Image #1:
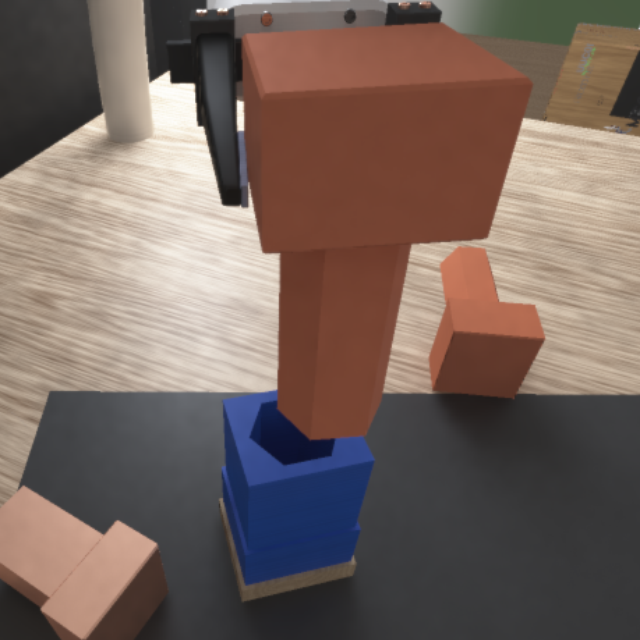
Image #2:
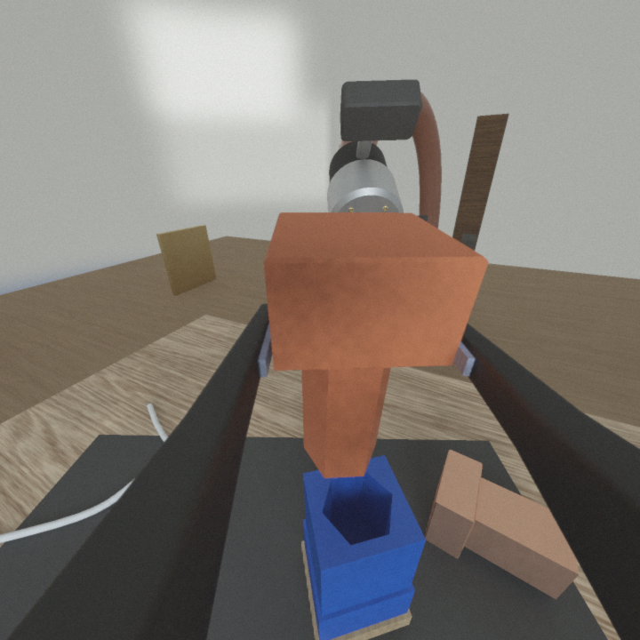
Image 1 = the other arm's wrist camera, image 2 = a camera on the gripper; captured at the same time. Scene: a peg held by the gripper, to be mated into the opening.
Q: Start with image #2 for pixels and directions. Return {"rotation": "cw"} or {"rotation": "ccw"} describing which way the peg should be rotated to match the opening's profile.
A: {"rotation": "ccw"}
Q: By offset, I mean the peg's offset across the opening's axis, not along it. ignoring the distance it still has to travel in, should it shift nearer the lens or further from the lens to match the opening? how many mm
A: nearer the lens, 12.2 mm
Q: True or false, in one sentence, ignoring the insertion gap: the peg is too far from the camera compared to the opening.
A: True, it is too far from the camera.
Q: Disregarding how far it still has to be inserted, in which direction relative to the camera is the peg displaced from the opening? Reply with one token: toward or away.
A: away
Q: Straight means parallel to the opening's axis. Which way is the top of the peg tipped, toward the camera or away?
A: toward
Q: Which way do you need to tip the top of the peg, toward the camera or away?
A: away
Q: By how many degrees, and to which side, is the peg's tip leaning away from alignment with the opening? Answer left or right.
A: 2 degrees, left
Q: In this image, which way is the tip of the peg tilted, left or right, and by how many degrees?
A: Left, 2 degrees
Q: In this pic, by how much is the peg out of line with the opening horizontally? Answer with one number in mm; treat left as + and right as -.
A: +12.1 mm
